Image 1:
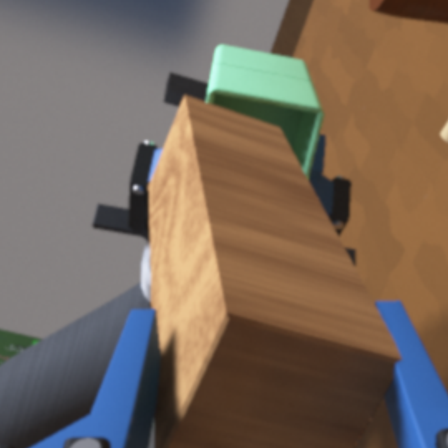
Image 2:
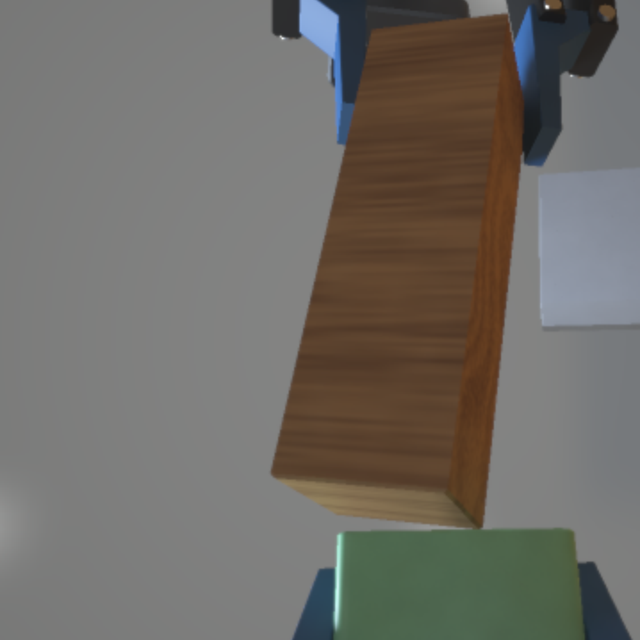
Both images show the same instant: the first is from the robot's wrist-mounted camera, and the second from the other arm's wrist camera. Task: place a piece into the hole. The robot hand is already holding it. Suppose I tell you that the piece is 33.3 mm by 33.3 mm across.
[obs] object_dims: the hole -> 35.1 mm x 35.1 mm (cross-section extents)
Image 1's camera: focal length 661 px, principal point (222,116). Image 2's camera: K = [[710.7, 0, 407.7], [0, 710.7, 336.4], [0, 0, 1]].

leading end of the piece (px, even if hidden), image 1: (213,155)
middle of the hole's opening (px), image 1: (255,152)
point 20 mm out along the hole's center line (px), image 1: (256,176)
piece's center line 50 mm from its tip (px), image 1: (233,233)
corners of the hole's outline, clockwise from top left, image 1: (214,94), (318,114), (294,207), (196,189)
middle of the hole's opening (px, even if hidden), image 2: (456,547)
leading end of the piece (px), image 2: (383,505)
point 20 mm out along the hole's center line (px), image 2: (453,444)
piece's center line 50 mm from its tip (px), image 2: (419,281)
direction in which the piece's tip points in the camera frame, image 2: [-0.15, 0.90, -0.40]
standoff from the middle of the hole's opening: 8.0 mm
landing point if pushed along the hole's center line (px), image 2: (382,547)
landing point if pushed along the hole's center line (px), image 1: (214,146)
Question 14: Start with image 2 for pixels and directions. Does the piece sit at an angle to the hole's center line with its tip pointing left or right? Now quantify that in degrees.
left, 9°
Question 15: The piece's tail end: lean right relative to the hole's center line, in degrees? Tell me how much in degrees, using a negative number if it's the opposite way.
9
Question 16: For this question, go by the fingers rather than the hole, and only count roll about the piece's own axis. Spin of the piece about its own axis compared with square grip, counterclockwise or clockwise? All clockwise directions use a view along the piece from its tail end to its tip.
clockwise
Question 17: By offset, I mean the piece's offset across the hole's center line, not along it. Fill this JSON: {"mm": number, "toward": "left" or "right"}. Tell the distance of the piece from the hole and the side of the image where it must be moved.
{"mm": 14.0, "toward": "right"}
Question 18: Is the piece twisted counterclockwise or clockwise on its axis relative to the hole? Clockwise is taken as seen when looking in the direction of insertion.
clockwise
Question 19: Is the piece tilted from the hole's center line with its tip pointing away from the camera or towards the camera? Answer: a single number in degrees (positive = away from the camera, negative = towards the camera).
1
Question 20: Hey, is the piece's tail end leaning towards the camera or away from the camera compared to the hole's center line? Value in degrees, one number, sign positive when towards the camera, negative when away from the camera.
1
